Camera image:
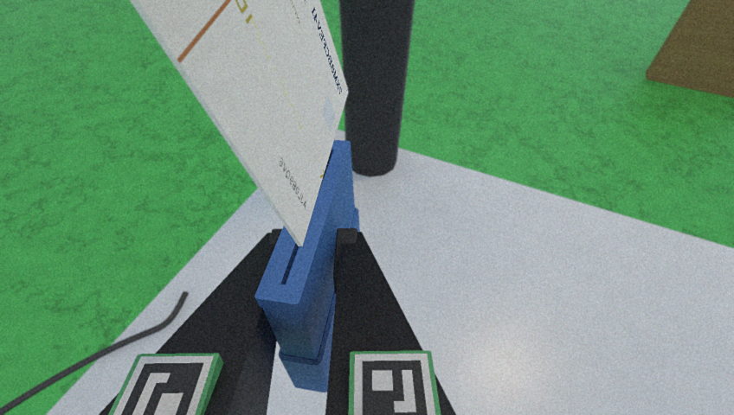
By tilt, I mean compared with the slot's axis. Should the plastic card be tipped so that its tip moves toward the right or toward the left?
Its tip should move toward the left.

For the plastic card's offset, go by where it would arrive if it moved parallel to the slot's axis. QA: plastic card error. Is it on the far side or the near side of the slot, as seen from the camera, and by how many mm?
Near side, 4.6 mm

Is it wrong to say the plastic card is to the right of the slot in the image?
No

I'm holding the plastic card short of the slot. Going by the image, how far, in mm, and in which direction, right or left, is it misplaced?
6.7 mm, right

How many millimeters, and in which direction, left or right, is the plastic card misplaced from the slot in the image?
6.7 mm, right
